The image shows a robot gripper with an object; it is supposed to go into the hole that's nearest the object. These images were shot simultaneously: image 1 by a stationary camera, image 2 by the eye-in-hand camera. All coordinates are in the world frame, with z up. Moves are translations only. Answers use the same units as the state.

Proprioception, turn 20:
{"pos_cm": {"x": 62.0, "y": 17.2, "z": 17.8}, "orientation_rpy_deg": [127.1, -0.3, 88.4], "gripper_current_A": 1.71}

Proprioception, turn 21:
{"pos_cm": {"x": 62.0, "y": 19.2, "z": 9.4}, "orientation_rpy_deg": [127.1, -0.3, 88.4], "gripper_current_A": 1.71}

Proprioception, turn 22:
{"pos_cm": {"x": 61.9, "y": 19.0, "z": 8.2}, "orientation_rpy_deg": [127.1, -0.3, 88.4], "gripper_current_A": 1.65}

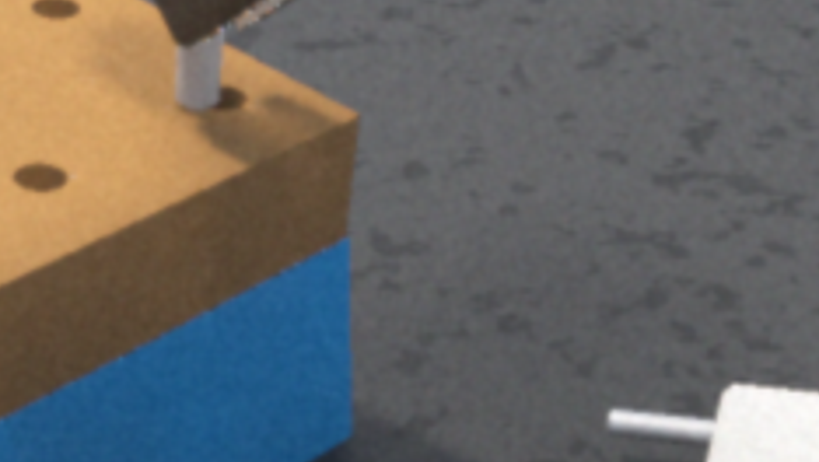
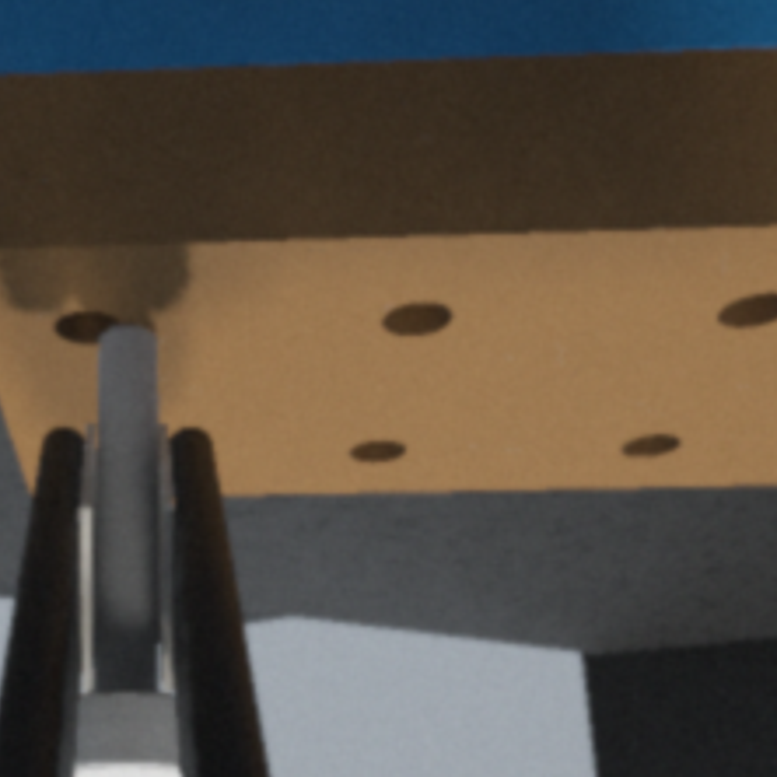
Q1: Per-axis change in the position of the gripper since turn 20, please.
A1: {"x": -0.1, "y": 1.8, "z": -9.6}
